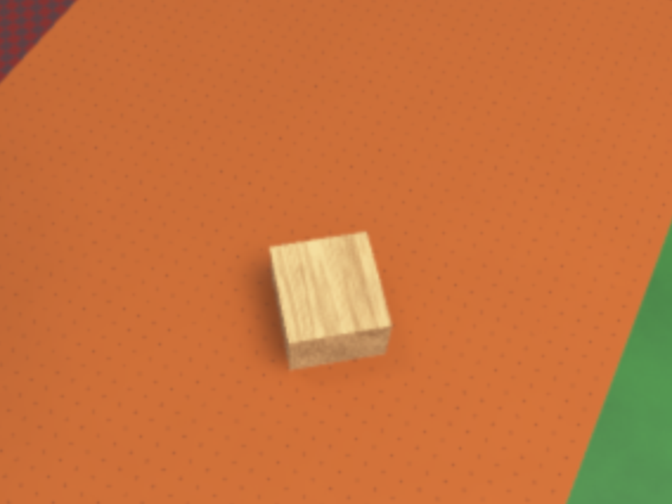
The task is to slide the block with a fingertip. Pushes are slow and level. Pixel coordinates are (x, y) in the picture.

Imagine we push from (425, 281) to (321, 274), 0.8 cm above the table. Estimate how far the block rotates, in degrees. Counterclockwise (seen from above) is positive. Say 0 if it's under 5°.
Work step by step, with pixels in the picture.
In the picture, it goes mostly left.
The center of mass is at (328, 301). Projected to the push's height, it's at (327, 307).
The push's line passes above the center of mass.
Pushing left, above the center of mass, turns it counterclockwise.
Answer: 46
